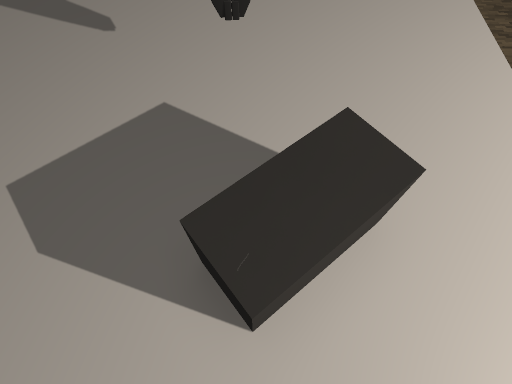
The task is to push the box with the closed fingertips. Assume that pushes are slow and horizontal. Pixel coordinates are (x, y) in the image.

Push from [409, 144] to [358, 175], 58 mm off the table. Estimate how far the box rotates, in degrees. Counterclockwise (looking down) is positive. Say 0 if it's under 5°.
0
